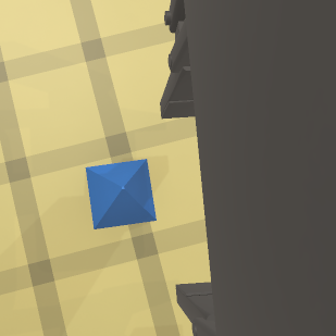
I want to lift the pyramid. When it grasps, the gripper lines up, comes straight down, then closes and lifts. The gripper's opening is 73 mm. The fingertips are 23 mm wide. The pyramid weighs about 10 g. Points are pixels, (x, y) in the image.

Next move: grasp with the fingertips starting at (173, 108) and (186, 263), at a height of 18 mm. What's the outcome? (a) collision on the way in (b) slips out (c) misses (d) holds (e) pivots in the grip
c
